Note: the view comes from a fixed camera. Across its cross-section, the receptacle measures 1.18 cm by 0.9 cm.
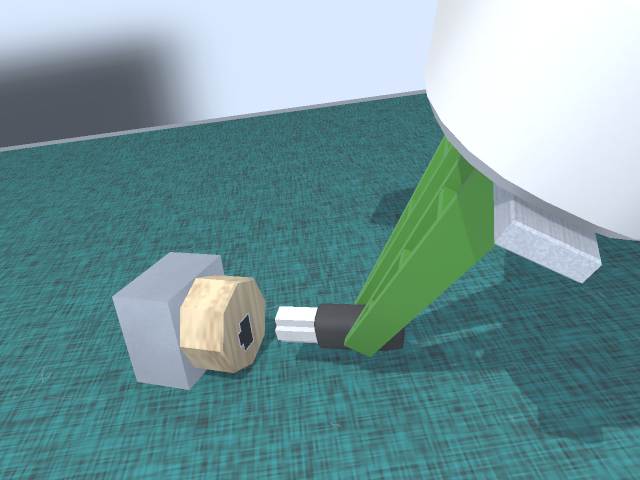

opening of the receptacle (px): (246, 332)
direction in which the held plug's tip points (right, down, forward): [-0.96, 0.00, 0.28]
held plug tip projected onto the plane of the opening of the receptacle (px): (246, 320)
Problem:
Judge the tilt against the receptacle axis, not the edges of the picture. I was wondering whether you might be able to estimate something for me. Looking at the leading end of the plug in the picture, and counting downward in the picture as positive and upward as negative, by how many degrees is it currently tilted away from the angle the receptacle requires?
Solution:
+3°
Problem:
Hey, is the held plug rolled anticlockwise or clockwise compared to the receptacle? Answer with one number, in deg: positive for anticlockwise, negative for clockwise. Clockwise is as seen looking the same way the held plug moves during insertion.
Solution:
15
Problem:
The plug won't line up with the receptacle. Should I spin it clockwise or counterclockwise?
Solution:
Spin it 15° clockwise.
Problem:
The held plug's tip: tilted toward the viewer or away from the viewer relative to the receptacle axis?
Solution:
toward
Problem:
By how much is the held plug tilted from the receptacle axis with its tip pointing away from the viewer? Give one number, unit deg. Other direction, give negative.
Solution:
-5
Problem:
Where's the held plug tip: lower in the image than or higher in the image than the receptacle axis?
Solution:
higher
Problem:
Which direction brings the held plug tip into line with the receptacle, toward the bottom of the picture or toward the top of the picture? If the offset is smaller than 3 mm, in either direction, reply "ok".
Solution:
down
